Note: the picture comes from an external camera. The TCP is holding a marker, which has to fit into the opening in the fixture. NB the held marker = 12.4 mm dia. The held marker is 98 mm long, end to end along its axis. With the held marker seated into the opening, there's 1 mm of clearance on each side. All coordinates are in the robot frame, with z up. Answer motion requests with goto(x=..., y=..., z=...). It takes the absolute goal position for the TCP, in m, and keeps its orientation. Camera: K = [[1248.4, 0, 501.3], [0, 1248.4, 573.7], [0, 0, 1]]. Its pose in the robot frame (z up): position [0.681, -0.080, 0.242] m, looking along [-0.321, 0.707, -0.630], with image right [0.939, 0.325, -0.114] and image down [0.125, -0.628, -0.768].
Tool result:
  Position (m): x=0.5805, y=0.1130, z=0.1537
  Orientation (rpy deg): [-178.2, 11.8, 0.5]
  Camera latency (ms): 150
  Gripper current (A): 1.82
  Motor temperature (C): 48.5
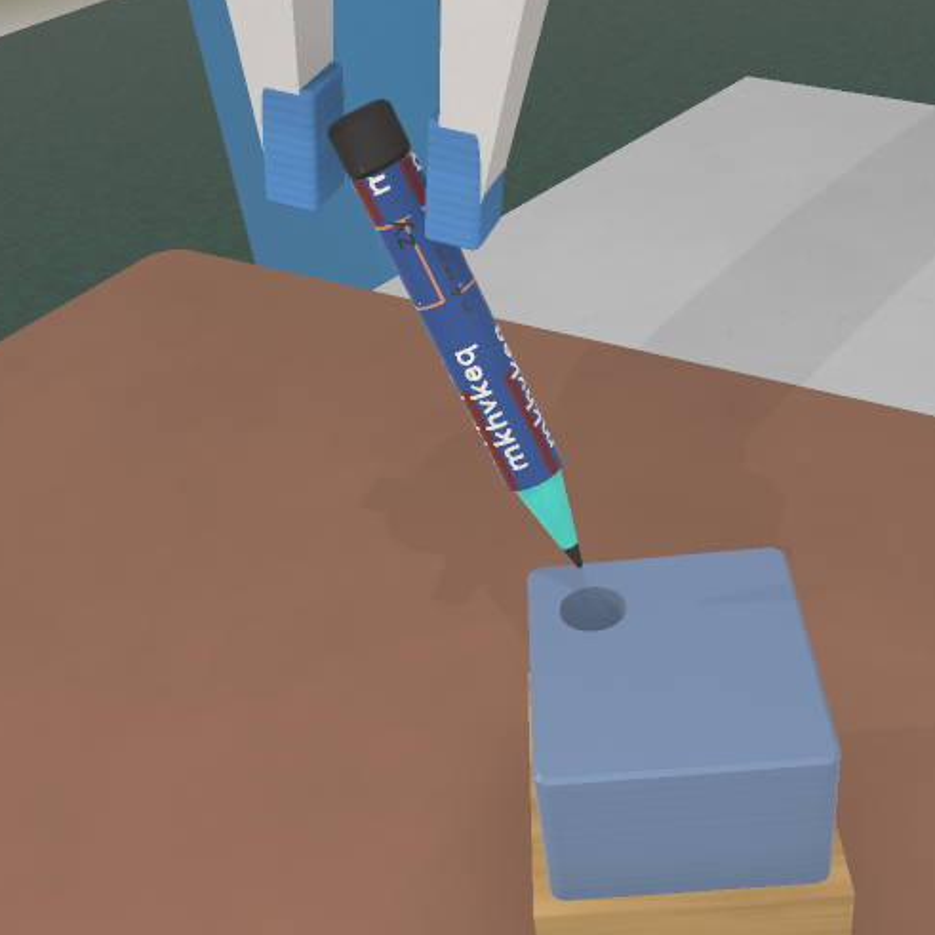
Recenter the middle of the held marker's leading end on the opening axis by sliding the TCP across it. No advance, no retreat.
goto(x=0.5822, y=0.1135, z=0.1537)
